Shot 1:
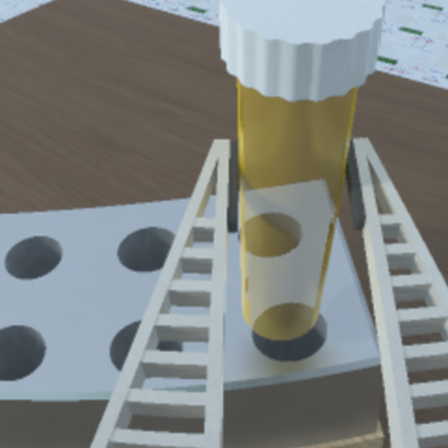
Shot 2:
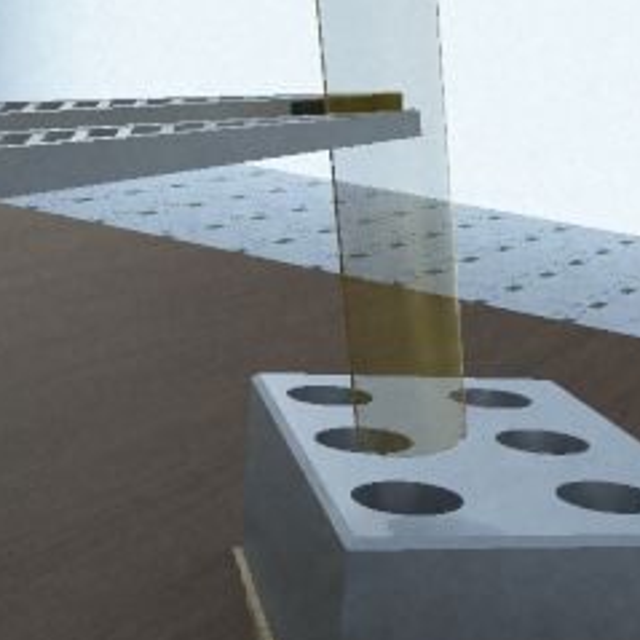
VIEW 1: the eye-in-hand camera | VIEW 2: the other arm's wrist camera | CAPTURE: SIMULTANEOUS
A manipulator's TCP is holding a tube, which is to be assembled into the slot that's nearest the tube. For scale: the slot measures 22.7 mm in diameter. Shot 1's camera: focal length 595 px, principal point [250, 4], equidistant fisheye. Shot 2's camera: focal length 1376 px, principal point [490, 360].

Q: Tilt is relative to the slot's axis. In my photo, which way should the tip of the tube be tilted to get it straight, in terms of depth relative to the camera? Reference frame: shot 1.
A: Toward the camera
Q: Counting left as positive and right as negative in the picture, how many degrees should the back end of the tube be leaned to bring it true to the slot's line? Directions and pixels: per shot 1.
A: 5°
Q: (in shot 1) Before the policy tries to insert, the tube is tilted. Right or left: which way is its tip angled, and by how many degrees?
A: Left, 5 degrees
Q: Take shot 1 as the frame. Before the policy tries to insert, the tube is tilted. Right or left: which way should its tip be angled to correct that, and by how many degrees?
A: Right, 5 degrees
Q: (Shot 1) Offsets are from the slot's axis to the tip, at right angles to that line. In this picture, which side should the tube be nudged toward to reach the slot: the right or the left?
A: It should be nudged toward the right.
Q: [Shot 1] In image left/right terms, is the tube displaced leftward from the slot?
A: Yes
